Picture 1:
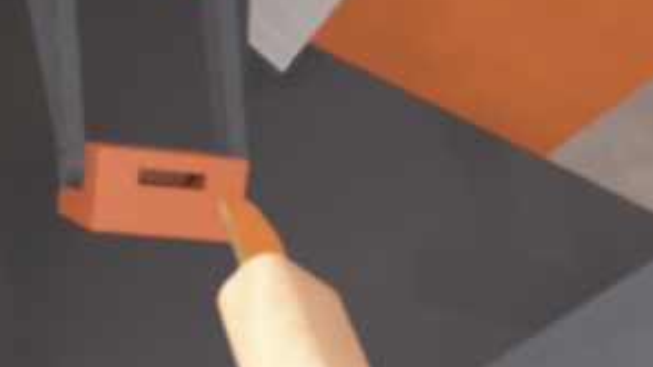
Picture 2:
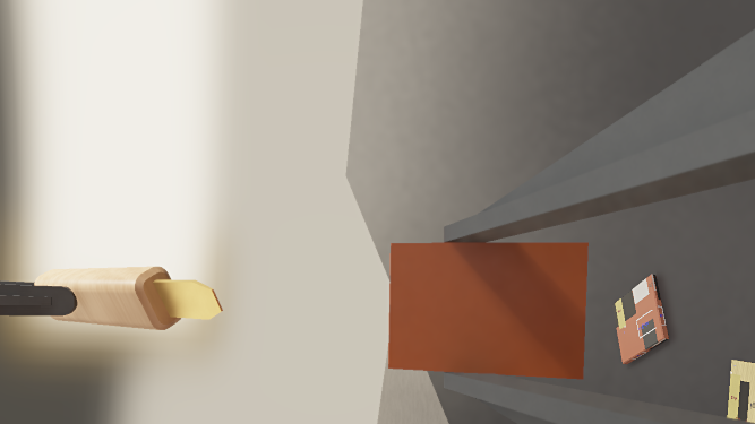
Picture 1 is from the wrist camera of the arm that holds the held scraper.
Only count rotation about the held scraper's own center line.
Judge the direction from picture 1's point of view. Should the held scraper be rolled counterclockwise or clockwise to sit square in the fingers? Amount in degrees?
Counterclockwise, 27°

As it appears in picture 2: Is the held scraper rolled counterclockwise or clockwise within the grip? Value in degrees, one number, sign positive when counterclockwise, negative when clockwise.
27

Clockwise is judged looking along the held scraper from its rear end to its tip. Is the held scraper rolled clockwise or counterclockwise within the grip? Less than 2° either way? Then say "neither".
Clockwise

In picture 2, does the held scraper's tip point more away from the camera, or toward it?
Toward
